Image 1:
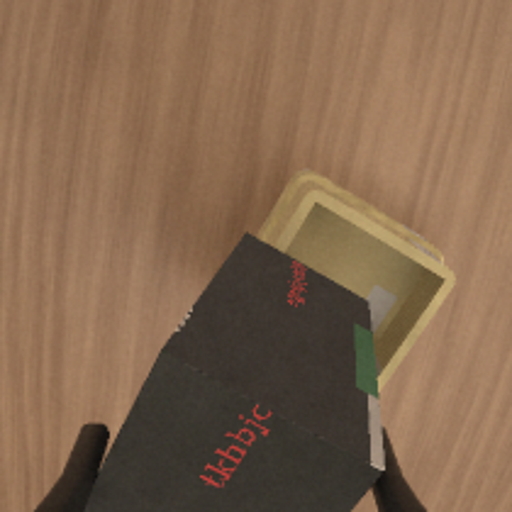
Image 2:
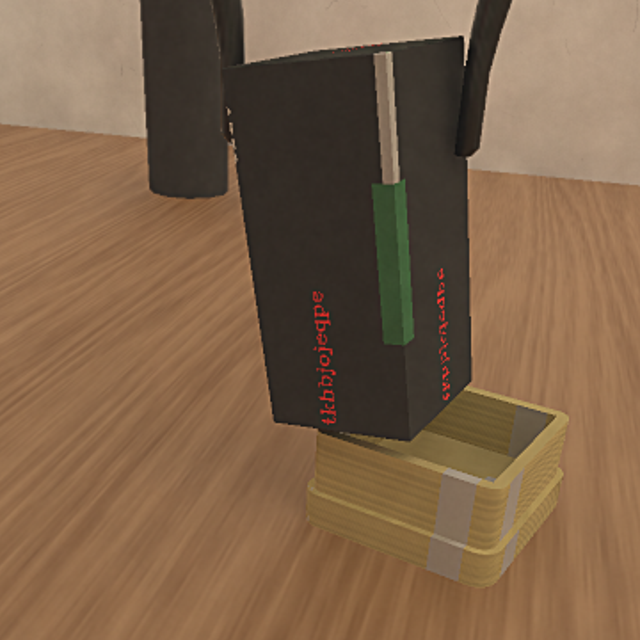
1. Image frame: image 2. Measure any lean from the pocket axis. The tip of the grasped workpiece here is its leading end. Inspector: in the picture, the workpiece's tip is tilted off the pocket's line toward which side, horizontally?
Right

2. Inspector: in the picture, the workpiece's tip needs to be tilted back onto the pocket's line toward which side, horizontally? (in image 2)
Left

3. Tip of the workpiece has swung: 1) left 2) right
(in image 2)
2

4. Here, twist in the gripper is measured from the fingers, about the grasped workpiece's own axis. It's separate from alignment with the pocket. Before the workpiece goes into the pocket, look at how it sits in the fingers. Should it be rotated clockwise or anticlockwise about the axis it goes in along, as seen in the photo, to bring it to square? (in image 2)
It should be rotated anticlockwise.

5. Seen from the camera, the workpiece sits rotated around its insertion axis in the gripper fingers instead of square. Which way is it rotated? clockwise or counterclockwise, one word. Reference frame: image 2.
clockwise

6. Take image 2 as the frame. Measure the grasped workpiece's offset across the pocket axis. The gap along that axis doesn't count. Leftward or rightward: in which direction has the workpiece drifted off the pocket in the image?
Leftward

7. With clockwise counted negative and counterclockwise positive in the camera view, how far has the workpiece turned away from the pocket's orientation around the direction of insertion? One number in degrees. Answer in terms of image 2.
+2°

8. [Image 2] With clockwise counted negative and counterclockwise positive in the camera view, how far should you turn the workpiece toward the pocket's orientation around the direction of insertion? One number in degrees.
-2°

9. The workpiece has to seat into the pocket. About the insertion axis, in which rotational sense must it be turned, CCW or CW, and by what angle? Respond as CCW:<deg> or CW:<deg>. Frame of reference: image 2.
CW:2

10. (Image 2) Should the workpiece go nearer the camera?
No

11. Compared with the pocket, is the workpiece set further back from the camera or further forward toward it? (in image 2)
Further forward
